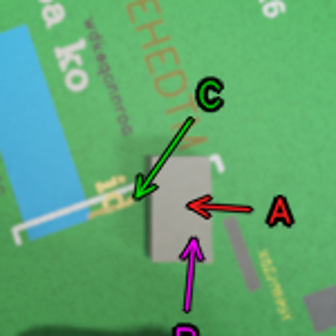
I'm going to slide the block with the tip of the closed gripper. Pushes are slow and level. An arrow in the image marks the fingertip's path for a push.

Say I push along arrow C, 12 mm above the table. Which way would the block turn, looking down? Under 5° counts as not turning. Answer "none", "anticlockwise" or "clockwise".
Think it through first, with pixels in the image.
The push goes from (190, 119) to (137, 196).
In the image, it goes mostly down.
The center of mass is at (178, 206).
The push's line passes left of the center of mass.
Pushing down, left of the center of mass, turns it counterclockwise.
Answer: anticlockwise
